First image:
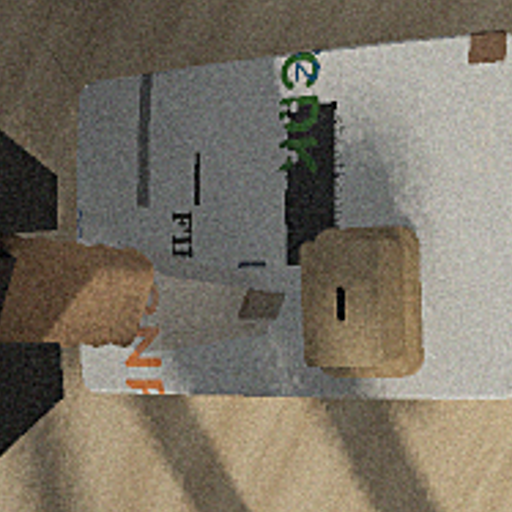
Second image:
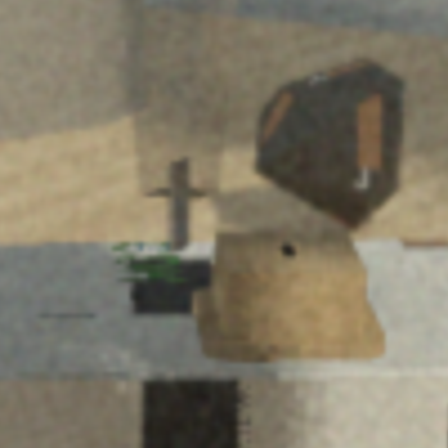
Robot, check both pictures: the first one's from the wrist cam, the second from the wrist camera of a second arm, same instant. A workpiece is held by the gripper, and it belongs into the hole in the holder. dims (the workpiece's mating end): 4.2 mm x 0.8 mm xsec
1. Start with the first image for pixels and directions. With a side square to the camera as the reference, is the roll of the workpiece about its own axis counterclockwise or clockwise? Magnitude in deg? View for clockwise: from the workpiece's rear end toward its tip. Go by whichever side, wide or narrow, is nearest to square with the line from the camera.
Clockwise, 23 degrees
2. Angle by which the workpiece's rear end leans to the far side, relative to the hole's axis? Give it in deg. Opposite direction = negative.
0
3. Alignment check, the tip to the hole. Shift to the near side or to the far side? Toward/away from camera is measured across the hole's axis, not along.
Near side
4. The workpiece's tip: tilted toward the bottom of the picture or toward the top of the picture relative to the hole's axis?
Down
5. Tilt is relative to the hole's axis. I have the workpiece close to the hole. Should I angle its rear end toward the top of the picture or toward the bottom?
Bottom
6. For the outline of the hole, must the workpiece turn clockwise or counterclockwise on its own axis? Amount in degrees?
Counterclockwise, 26 degrees
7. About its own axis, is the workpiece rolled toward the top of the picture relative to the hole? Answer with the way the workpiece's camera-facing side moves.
No
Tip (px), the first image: (279, 305)
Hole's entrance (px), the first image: (340, 304)
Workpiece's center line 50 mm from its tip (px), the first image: (14, 290)
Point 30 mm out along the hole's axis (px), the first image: (203, 314)
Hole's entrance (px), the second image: (288, 250)
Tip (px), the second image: (179, 248)
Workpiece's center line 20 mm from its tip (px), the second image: (180, 29)
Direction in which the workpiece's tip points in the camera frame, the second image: [-0.01, 0.93, 0.36]
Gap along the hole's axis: 0 mm
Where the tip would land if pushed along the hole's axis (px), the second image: (179, 251)
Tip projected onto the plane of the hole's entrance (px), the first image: (280, 305)
